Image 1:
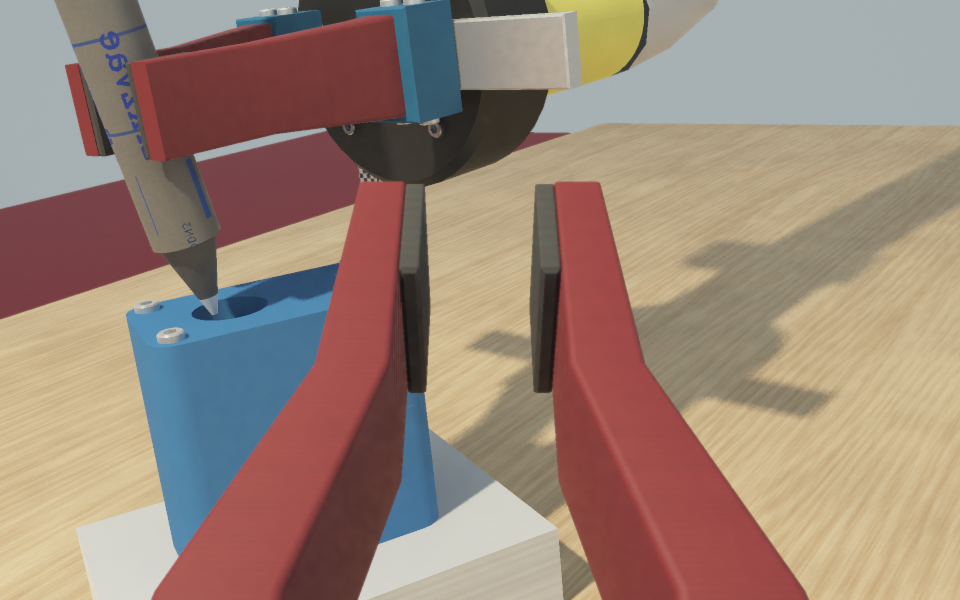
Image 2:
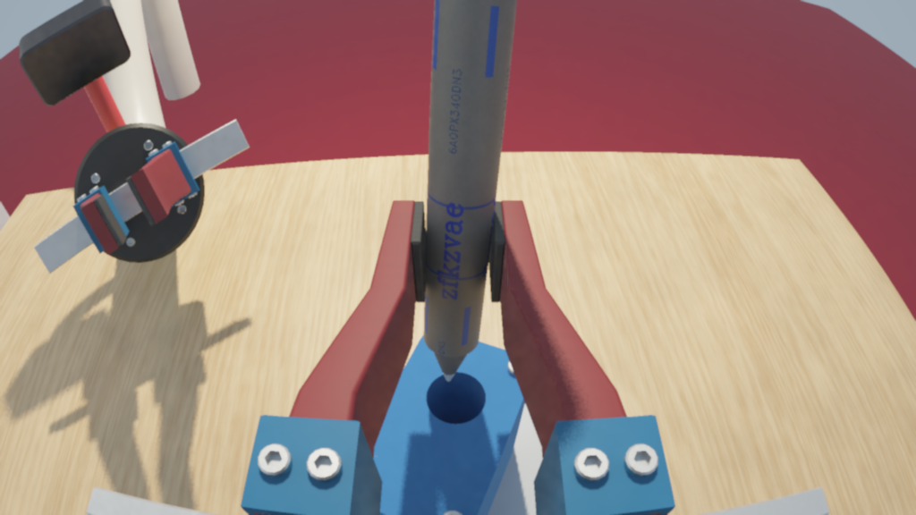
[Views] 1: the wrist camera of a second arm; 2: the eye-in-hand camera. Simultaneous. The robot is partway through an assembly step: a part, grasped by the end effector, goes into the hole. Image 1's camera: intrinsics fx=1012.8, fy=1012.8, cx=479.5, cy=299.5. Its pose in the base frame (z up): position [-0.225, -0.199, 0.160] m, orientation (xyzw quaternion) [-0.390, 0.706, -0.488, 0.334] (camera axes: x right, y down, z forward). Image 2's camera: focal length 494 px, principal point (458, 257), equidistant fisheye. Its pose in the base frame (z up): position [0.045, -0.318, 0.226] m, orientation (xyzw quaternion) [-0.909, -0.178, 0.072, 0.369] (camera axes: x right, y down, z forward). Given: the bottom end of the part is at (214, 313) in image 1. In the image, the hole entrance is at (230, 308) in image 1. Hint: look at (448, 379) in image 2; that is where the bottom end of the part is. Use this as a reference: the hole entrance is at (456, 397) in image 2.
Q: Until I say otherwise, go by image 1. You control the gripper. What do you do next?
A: Swing the part's top 9.7° to the right and 2.5° further from the camera, pivoting on its lower end. Move the part 3.7 mm to the right and 5.4 mm further from the camera. Then slide it straight in.
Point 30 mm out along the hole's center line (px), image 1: (209, 188)
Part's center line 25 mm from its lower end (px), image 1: (178, 217)
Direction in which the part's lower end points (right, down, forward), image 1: [0.24, 0.90, 0.38]
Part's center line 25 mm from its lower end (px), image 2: (452, 323)
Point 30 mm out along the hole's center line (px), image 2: (455, 343)
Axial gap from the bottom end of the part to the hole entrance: 0.8 mm
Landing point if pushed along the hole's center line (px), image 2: (448, 380)
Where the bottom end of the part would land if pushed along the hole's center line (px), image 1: (215, 316)
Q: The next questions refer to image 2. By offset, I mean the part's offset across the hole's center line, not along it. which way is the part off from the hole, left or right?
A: left
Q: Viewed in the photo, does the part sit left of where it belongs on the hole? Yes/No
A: Yes
